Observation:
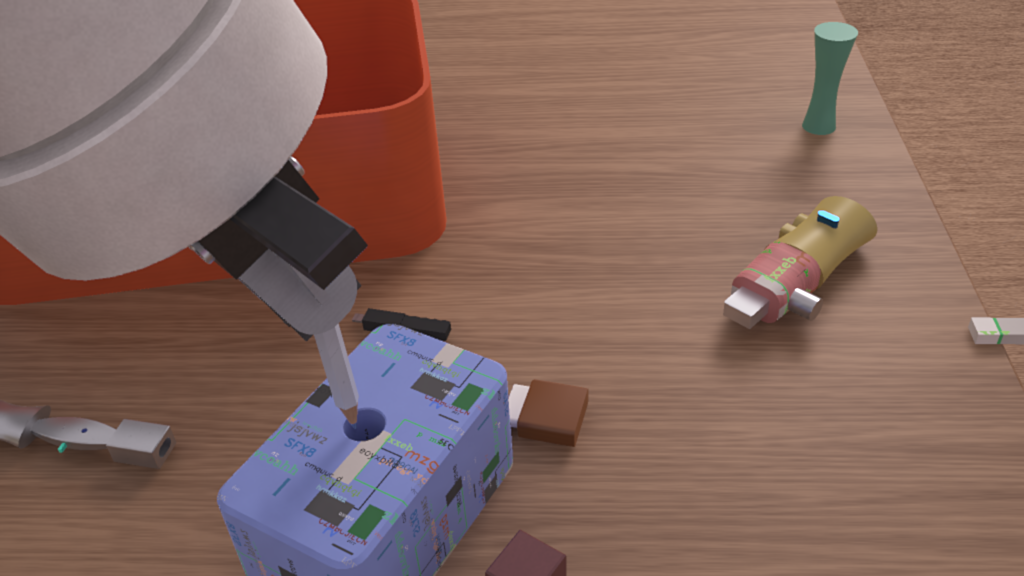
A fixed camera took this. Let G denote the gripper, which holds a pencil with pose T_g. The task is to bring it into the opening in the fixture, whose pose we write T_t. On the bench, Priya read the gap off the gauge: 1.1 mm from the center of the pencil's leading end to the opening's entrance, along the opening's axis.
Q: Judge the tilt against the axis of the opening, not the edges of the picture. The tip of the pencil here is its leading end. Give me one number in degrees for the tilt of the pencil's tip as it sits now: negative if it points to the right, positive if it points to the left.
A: -3°

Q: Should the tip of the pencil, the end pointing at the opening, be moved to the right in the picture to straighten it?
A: No

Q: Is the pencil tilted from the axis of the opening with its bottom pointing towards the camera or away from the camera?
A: towards

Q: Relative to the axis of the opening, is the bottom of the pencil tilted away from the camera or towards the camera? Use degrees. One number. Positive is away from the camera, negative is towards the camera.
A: -5

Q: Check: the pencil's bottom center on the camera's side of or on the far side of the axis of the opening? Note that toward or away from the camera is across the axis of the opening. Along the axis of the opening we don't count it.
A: camera's side

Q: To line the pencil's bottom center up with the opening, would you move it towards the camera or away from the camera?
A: away
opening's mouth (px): [364, 424]
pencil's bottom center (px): [355, 427]
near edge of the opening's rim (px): [367, 439]
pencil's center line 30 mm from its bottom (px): [332, 349]
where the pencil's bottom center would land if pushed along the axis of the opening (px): [355, 430]
